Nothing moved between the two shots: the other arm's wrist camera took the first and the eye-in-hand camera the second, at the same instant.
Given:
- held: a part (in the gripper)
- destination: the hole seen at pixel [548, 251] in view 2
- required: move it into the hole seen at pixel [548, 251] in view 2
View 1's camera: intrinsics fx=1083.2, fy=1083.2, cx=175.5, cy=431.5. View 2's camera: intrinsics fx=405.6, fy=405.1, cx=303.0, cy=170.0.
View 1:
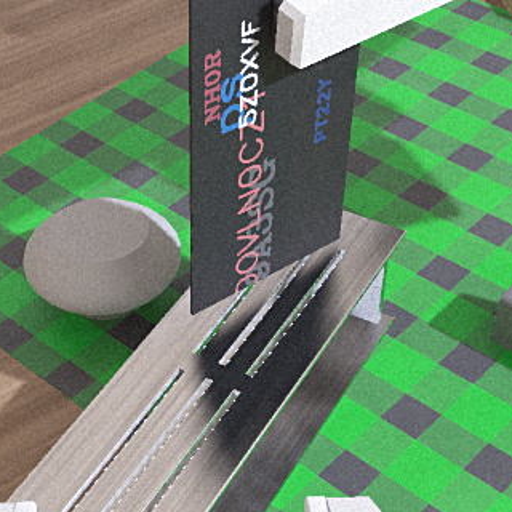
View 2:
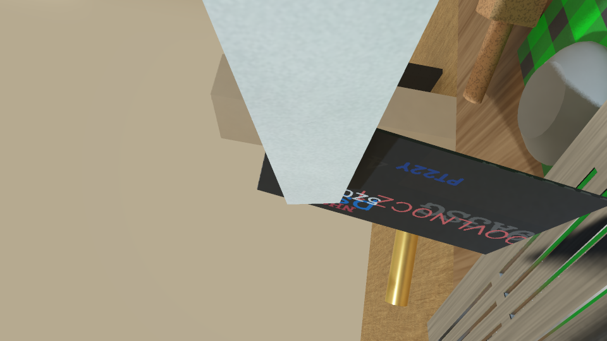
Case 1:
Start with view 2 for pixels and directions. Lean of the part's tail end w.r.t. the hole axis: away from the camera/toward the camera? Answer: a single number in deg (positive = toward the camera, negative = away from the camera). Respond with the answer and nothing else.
+4
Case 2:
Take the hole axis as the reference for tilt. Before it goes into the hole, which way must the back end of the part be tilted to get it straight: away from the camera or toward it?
The back end must be tilted 4° away from the camera.
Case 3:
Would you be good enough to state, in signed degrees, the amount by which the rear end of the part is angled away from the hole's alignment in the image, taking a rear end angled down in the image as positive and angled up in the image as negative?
-6°
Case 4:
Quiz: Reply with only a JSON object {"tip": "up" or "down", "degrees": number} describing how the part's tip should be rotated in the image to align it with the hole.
{"tip": "up", "degrees": 6}
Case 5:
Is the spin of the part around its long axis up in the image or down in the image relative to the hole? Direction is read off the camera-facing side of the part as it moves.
Down
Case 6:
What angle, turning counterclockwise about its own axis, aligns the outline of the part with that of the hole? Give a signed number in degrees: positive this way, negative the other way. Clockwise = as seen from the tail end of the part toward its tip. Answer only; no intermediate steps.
+19
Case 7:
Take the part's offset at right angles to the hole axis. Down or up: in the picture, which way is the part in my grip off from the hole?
up
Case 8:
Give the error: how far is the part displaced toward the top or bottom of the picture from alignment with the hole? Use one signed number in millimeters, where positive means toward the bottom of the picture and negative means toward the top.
-5 mm
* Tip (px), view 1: (268, 275)
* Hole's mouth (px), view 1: (272, 299)
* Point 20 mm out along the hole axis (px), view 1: (273, 241)
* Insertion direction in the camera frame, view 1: [0.05, 0.64, 0.77]
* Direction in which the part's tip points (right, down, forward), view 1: [0.02, 0.72, 0.69]
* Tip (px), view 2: (538, 232)
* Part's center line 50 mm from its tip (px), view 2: (382, 187)
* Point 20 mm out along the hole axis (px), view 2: (484, 239)
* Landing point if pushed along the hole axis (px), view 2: (551, 235)
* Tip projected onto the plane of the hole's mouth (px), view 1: (267, 286)
